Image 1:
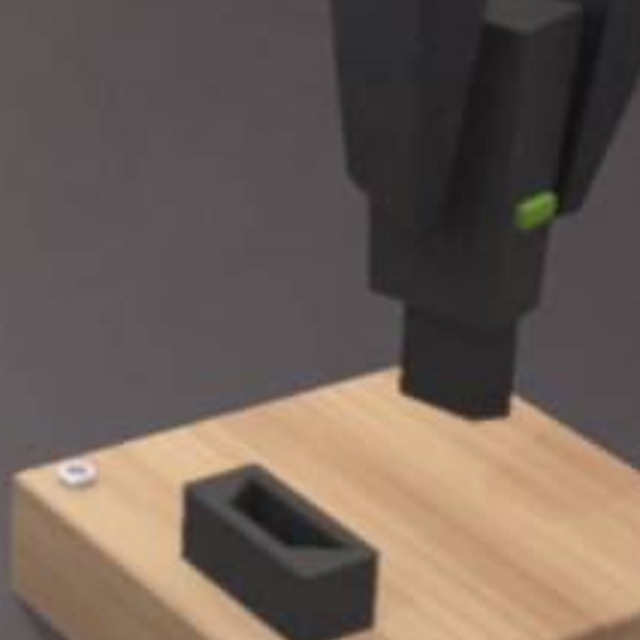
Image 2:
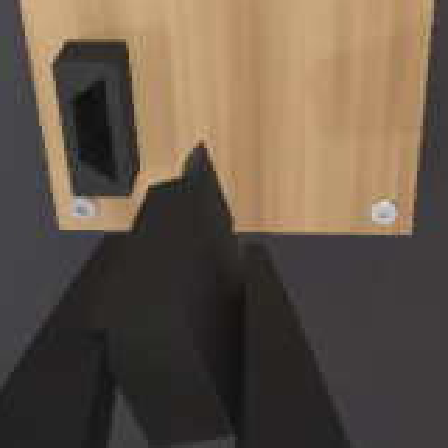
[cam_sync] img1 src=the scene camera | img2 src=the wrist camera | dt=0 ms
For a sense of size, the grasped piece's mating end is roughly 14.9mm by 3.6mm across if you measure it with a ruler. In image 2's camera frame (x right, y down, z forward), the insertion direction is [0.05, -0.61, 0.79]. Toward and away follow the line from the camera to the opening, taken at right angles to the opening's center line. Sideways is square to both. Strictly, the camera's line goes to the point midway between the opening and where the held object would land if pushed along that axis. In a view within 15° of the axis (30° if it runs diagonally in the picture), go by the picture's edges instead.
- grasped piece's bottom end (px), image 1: (444, 403)
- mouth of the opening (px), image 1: (279, 518)
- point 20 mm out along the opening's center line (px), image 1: (287, 354)
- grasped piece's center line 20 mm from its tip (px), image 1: (457, 238)
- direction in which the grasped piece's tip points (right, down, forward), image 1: [-0.04, 0.91, 0.41]
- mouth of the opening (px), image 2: (93, 132)
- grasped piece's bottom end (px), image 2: (208, 182)
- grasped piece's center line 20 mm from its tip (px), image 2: (192, 252)
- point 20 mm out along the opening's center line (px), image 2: (66, 193)
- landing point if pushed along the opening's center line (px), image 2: (214, 151)
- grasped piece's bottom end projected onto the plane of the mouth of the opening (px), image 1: (438, 485)
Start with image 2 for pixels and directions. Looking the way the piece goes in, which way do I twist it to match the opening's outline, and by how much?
Clockwise, 16°
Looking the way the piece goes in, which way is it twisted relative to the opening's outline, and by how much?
Counterclockwise, 16°
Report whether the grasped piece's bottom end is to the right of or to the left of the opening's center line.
right
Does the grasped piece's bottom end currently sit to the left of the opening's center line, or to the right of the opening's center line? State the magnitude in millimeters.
19 mm right
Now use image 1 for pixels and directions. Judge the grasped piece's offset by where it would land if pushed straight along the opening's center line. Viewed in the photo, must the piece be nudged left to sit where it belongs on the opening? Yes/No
Yes
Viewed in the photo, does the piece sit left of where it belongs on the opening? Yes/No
No
